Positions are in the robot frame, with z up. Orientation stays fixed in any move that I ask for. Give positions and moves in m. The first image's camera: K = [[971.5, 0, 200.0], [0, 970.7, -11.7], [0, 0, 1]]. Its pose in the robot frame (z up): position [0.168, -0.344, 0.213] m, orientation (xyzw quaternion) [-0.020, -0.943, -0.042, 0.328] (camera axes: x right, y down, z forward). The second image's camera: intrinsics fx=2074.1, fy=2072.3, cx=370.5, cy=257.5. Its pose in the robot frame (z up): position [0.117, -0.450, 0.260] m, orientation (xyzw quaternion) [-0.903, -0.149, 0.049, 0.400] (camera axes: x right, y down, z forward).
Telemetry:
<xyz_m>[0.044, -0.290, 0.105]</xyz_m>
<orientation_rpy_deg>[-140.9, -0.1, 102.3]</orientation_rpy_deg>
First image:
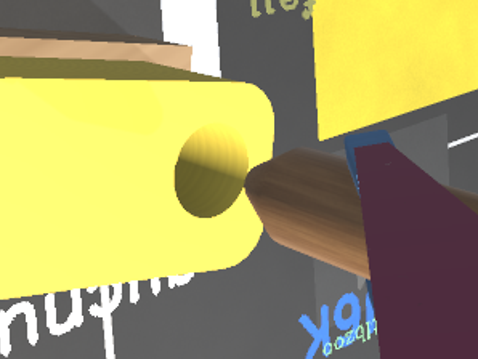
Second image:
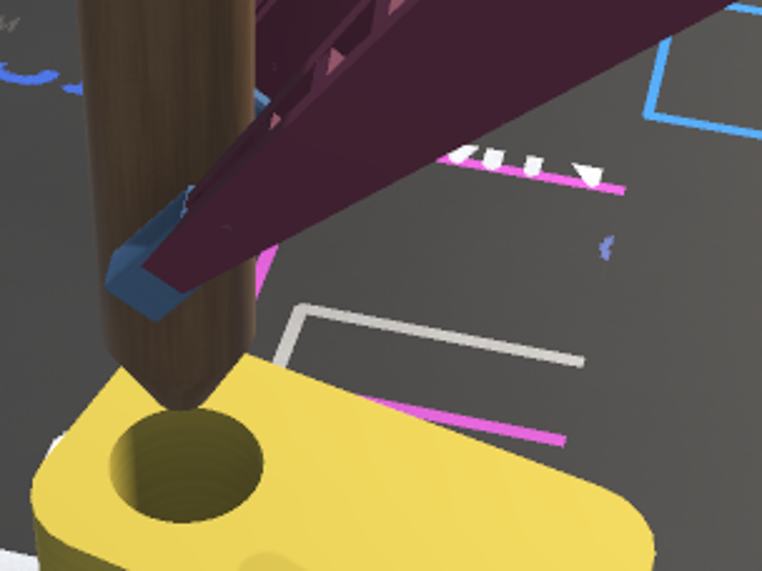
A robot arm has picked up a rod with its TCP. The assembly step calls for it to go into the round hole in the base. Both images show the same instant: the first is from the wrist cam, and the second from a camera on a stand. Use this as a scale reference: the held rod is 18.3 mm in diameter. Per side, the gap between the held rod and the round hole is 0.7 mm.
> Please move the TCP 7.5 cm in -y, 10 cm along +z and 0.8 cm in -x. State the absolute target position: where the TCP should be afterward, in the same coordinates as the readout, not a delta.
[0.036, -0.365, 0.205]
